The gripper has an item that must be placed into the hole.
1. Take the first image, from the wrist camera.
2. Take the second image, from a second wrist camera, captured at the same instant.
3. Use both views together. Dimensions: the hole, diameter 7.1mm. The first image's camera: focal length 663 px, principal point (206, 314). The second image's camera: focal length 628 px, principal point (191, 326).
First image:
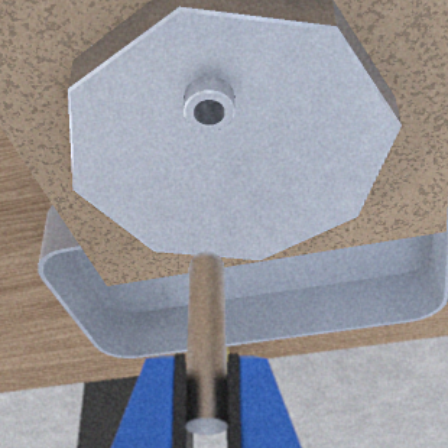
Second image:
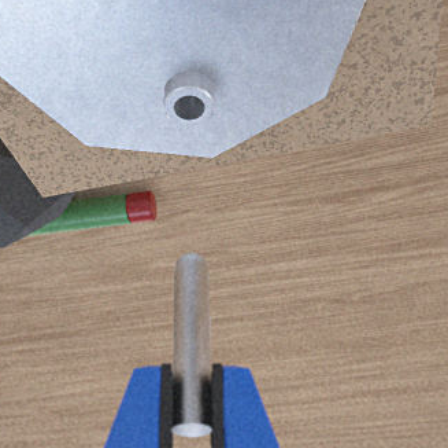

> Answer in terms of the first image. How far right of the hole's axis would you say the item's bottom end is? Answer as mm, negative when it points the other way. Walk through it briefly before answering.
Tip at (206, 255), hole at (209, 112)
Gap along the axis ≈ 40.8 mm
Pushed straight in, it lands at (206, 112)
Its miss has a component of 2.5 px left
Scale that way ≈ 4.44 px/mm
Offset = 2.5 / 4.44 = 0.6 mm
So: -0.6
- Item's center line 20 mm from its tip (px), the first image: (206, 344)
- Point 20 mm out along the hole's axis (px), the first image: (209, 176)
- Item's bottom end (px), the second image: (191, 256)
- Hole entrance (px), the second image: (189, 108)
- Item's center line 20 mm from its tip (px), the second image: (191, 348)
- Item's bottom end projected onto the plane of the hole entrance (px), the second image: (191, 107)
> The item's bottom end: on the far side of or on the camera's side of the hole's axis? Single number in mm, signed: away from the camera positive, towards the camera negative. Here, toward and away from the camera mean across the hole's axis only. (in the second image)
-0.1
